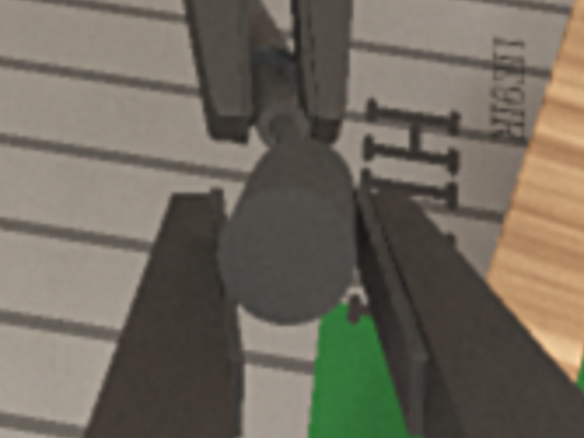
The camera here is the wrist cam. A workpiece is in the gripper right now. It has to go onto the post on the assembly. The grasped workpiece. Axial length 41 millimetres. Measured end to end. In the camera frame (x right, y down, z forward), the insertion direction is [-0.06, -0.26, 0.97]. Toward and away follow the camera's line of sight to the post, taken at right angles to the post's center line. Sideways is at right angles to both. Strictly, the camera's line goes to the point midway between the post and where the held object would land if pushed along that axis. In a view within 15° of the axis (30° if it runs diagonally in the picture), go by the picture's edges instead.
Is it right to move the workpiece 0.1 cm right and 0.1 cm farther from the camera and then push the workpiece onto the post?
Not yet. Swing the workpiece's rear end 4° right and 15° farther from the camera, pivoting on its leading end. Then make that move, and push it straight on.

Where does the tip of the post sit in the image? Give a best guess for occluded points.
[297, 157]

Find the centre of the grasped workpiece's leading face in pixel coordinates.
[301, 190]

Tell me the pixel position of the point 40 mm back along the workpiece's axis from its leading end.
[287, 255]

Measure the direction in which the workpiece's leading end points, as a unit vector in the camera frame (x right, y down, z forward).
[0.12, -0.05, 0.99]

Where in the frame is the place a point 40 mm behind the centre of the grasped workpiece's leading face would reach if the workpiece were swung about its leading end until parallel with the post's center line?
[381, 361]

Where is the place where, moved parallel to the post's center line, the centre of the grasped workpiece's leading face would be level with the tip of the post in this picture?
[285, 156]
